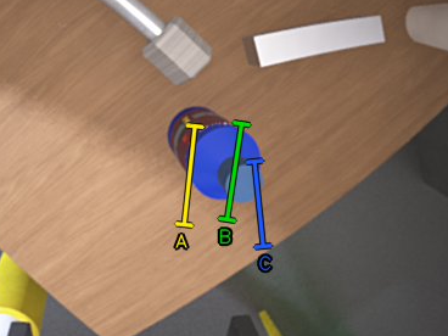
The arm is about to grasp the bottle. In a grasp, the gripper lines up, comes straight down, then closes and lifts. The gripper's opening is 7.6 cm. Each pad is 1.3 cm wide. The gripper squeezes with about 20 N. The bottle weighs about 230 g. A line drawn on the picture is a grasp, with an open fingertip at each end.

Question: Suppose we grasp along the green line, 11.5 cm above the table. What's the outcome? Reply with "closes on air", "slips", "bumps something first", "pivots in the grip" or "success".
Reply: success
